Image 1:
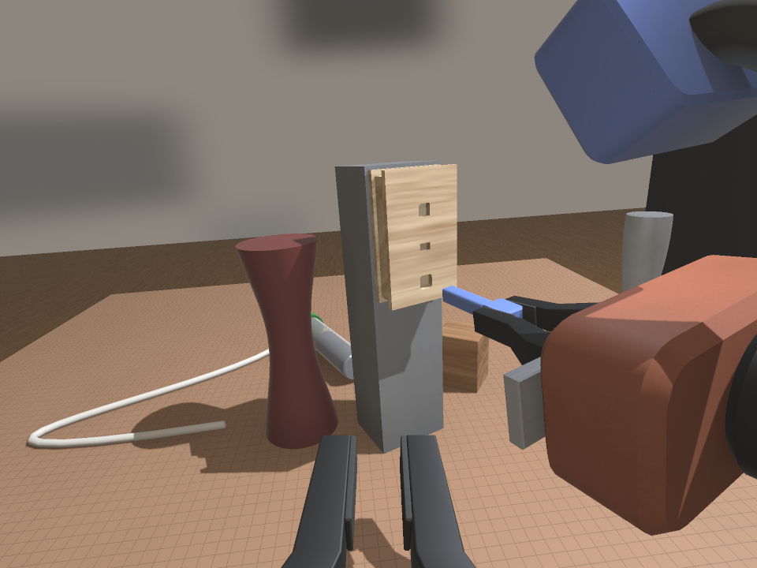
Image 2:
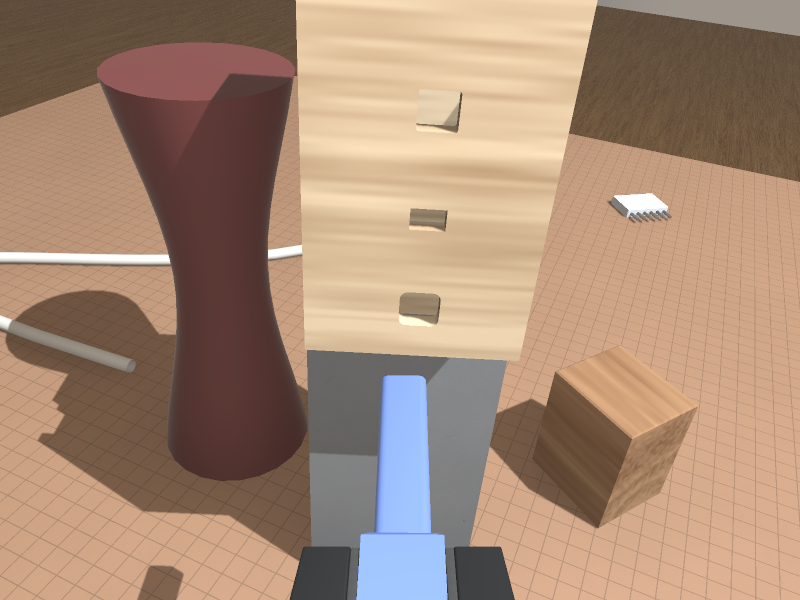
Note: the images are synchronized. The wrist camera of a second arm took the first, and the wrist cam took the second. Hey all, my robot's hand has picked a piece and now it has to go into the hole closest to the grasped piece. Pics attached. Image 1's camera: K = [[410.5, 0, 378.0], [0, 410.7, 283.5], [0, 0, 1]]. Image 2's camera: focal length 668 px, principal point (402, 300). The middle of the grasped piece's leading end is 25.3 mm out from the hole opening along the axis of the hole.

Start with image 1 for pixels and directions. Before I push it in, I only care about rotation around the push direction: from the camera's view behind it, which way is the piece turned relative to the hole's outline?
Counterclockwise

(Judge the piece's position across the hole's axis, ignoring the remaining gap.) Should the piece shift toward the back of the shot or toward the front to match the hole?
Toward the back

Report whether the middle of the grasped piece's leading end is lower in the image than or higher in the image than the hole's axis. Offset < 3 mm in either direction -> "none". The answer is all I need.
none
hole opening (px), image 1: (426, 281)
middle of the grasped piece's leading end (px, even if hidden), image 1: (447, 293)
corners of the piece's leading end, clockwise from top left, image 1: (442, 289), (452, 285), (453, 297), (443, 301)
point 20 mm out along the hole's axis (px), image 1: (446, 290)
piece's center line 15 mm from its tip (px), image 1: (465, 301)
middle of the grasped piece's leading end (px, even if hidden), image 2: (403, 390)
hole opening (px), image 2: (419, 309)
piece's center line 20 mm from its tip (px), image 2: (403, 477)
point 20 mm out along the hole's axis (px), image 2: (420, 372)
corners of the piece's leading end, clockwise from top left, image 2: (384, 375), (423, 375), (422, 404), (384, 404)
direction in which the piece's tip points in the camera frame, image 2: [0.01, -0.58, 0.81]
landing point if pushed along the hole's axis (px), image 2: (404, 308)
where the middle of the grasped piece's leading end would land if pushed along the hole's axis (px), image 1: (421, 282)
